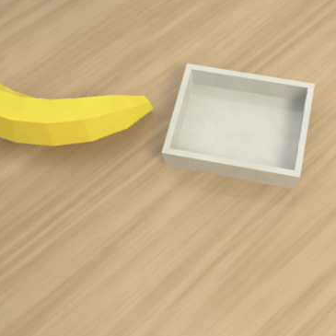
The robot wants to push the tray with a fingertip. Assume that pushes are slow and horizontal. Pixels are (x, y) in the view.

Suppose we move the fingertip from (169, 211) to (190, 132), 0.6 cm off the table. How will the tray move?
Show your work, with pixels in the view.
In the view, it goes mostly up.
The center of mass is at (240, 127).
The push's line passes left of the center of mass.
Pushing up, left of the center of mass, turns it clockwise.
Answer: It slides, and turns clockwise by about 25° (seen from above).
